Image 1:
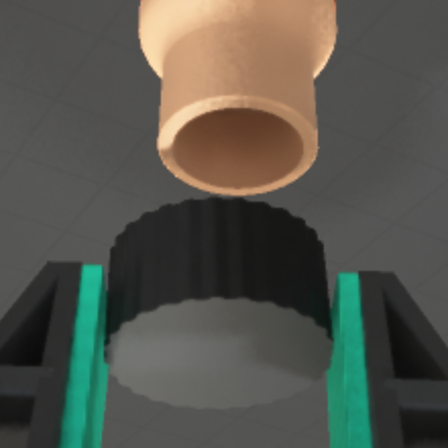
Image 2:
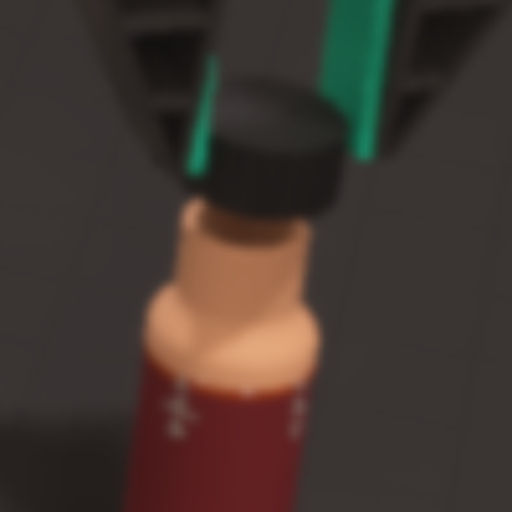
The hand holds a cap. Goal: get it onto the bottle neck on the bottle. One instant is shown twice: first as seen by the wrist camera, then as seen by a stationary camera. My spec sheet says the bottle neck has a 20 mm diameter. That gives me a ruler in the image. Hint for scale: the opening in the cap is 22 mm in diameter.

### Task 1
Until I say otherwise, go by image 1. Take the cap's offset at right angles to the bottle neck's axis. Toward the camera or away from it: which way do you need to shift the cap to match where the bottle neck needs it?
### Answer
Toward
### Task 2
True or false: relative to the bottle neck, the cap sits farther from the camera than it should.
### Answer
True
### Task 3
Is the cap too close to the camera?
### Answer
No.
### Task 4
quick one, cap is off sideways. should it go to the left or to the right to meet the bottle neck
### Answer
to the right
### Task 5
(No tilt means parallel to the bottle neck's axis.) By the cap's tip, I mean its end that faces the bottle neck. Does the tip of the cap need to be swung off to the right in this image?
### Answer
Yes.
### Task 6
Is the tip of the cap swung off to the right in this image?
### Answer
No.
